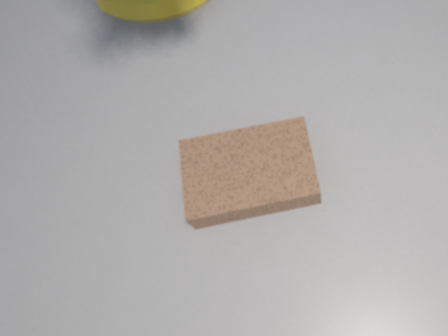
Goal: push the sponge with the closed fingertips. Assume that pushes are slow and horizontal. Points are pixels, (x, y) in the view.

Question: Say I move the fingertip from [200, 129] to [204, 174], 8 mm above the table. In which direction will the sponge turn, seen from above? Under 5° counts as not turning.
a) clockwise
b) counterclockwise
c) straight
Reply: b
